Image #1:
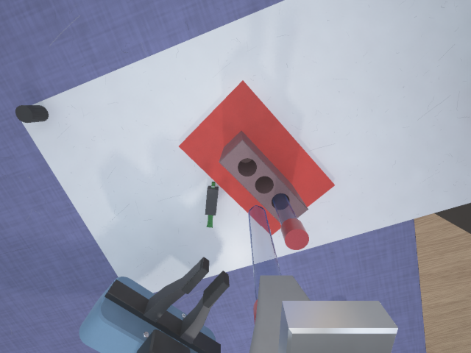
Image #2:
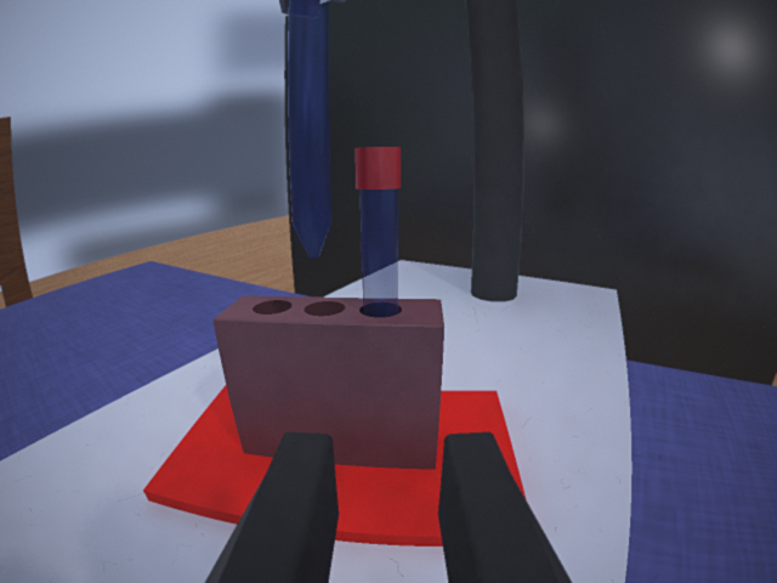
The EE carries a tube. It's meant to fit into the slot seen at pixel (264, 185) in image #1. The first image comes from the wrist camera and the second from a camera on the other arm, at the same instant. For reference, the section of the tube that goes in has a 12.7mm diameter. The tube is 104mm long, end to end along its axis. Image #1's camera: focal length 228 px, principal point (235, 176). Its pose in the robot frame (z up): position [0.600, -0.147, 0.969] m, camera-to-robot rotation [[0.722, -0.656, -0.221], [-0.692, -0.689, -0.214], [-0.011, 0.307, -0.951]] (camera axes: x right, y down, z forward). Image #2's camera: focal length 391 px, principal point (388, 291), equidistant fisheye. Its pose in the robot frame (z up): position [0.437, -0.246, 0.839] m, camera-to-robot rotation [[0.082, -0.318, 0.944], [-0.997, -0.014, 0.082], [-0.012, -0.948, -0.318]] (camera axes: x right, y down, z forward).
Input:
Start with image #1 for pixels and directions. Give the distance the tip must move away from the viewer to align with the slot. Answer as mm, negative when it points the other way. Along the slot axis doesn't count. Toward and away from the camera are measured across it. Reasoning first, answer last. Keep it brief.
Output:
Image #1: tip at (255, 206), slot at (264, 185)
Image #2: tip at (314, 256), slot at (324, 308)
Let g be the gap along the axis, d the offset away from image #1's camera, and s the offset to the right in image #1
s ≈ -10.7 mm
In image #1 it looks 14.1 mm out along the axis: 0.36 g + 0.93 d + 0.07 s = 14.1
In image #2 it looks 17.0 mm out along the axis: 0.94 g - 0.25 d + 0.25 s = 17.0
Solving: g = 22.8 mm, d = 7.1 mm
=> -7.1
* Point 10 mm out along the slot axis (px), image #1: (265, 189)
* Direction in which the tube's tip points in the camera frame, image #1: [0.01, -0.31, 0.95]
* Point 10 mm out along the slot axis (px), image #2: (322, 282)
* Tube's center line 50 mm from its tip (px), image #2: (308, 102)
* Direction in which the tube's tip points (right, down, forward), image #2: [0.01, 0.95, 0.32]
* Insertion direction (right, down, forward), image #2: [0.01, 0.95, 0.32]
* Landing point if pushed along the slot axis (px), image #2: (318, 321)
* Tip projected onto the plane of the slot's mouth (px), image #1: (253, 195)
